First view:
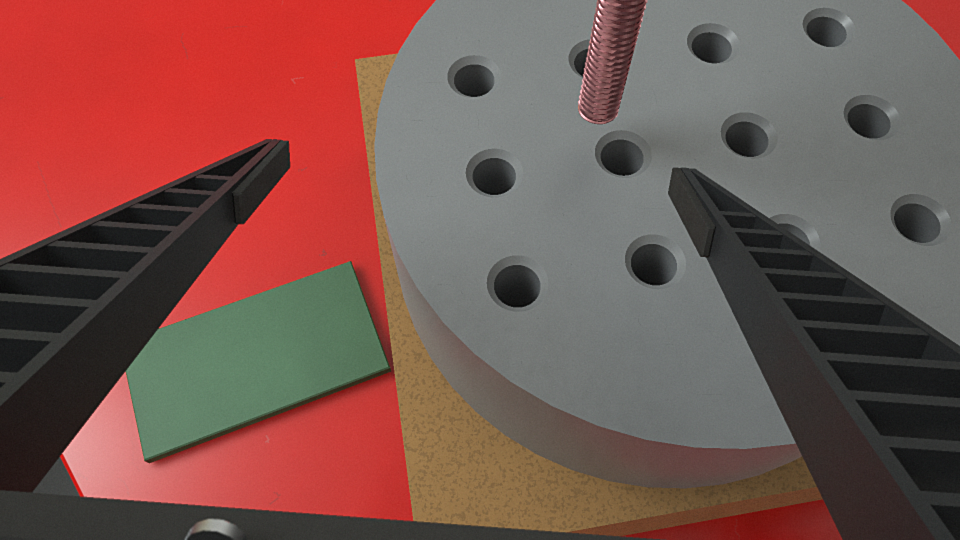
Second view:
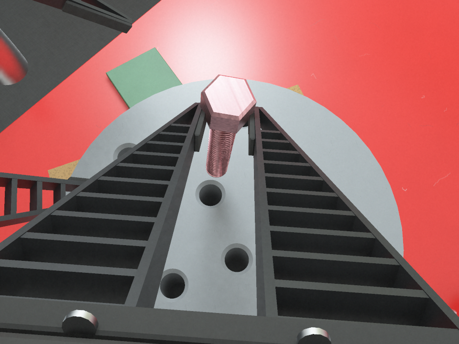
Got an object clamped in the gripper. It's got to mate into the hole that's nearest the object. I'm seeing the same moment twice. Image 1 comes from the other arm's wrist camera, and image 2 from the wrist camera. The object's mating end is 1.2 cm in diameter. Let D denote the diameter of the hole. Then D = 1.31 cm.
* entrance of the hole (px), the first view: [623, 153]
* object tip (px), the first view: [597, 109]
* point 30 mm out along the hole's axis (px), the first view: [642, 89]
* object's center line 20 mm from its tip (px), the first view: [609, 58]
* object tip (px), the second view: [216, 167]
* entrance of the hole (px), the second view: [210, 193]
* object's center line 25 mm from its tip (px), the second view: [219, 148]
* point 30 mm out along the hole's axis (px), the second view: [209, 174]
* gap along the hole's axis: 14 mm
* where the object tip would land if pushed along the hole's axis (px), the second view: [216, 177]
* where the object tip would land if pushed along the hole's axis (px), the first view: [591, 138]

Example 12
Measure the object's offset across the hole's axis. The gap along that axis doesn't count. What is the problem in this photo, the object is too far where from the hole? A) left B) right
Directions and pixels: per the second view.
B

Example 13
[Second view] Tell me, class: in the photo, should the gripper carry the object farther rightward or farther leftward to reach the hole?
It should carry it farther leftward.

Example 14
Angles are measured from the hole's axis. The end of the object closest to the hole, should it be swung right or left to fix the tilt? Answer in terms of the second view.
It should be swung right.

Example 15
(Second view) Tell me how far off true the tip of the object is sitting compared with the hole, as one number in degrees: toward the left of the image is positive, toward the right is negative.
4°

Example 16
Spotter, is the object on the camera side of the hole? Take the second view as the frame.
No

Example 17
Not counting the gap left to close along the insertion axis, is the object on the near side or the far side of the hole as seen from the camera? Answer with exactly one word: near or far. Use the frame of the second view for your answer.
far

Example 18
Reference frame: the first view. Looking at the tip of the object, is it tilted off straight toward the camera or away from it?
Toward

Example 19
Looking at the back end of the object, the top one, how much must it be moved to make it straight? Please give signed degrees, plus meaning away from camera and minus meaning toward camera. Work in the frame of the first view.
-4°
